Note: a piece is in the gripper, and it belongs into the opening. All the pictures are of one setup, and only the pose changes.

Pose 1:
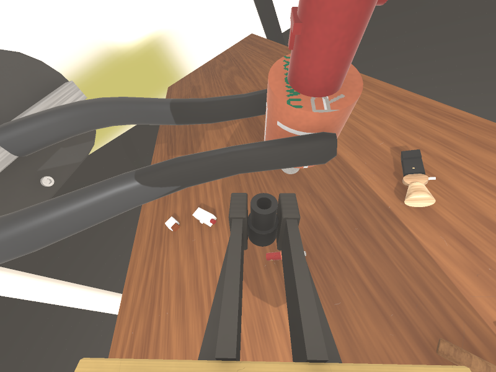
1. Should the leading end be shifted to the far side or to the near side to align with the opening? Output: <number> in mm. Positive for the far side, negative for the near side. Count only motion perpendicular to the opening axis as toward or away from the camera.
7.8

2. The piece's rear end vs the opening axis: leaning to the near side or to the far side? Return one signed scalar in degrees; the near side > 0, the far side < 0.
16
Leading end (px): (289, 166)
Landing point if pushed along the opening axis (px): (280, 221)
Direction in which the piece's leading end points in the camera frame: [0.02, 0.45, 0.89]

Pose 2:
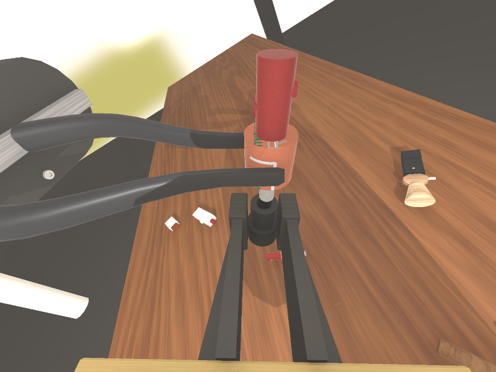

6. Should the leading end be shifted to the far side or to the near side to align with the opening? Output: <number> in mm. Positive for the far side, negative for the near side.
1.9

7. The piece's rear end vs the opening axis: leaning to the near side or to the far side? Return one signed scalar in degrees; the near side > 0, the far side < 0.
-2
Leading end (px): (266, 196)
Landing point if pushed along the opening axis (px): (265, 207)
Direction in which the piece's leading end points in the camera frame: [0.01, 0.71, 0.71]

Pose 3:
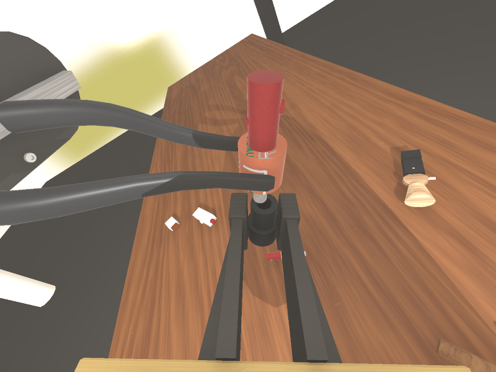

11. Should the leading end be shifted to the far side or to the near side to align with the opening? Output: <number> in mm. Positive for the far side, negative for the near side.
-1.7

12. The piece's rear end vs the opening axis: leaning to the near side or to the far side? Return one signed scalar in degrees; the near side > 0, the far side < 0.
0
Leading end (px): (260, 198)
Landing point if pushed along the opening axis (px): (259, 199)
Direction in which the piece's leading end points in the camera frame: [0.01, 0.68, 0.73]

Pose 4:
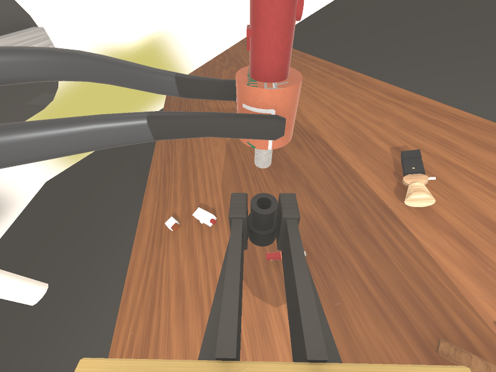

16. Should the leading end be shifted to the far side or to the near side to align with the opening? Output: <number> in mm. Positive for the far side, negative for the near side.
0.7

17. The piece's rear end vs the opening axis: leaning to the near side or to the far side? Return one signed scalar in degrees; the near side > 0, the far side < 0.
0
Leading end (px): (262, 163)
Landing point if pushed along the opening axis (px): (260, 204)
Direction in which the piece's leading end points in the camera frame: [0.00, 0.68, 0.74]

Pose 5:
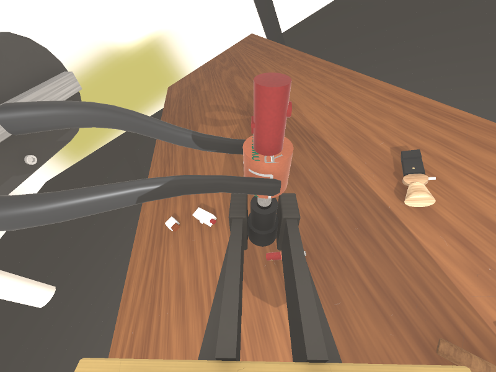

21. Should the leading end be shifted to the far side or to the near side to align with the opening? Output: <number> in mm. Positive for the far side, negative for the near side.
0.0

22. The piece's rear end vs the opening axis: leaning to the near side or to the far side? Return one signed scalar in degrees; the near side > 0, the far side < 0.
0
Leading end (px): (264, 201)
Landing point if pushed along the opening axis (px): (264, 203)
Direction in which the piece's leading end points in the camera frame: [0.01, 0.68, 0.73]

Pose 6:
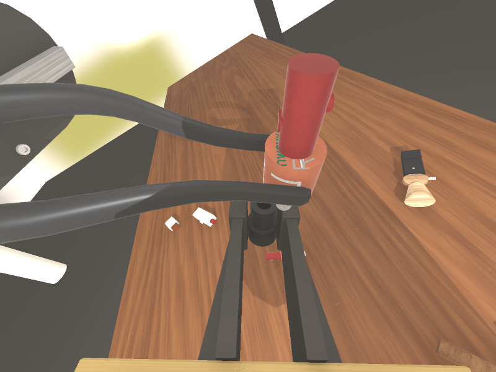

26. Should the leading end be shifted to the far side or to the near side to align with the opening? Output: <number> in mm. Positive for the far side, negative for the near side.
5.9

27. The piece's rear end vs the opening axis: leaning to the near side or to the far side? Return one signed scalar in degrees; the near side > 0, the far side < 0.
5
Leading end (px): (283, 204)
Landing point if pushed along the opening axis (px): (281, 217)
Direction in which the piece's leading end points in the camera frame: [0.02, 0.61, 0.79]

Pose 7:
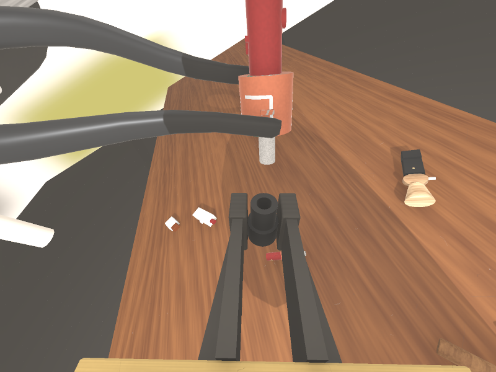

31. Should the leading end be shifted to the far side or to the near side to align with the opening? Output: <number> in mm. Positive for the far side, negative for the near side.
-3.3

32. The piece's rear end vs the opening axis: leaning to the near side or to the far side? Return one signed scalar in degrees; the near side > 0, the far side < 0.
-16
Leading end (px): (267, 161)
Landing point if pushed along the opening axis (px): (264, 197)
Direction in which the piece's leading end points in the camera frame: [0.07, 0.85, 0.52]

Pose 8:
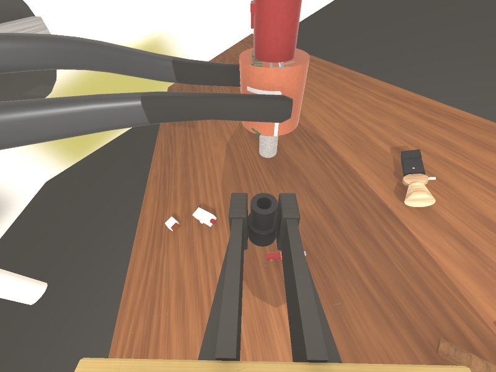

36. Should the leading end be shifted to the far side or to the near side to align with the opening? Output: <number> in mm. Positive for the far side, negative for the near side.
0.0

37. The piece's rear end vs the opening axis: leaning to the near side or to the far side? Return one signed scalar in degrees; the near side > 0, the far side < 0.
0
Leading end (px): (267, 152)
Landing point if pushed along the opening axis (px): (264, 203)
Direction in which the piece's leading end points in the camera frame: [0.02, 0.68, 0.74]
